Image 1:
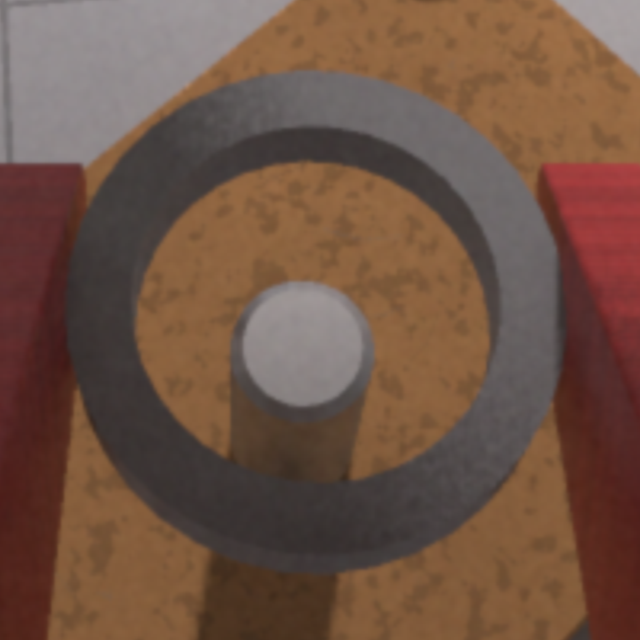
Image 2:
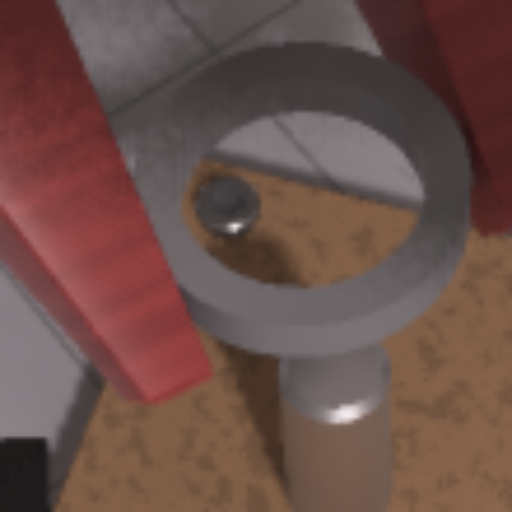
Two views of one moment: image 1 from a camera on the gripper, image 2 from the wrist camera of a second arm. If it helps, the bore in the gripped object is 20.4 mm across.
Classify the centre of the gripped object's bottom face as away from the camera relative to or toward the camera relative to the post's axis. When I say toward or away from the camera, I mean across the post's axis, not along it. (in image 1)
toward
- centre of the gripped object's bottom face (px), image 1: [312, 324]
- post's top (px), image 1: [302, 346]
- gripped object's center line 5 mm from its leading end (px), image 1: [316, 295]
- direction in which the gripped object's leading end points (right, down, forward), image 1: [-0.02, 0.52, 0.86]
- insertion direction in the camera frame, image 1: [-0.02, 0.51, 0.86]
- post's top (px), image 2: [334, 367]
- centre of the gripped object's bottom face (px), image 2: [303, 214]
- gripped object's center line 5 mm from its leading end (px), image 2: [301, 181]
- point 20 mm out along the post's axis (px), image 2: [329, 246]
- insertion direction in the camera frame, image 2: [0.03, 0.51, 0.86]
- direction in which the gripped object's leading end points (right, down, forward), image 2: [0.03, 0.51, 0.86]
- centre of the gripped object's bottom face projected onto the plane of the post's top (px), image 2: [309, 327]
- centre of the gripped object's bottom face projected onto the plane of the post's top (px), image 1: [301, 414]
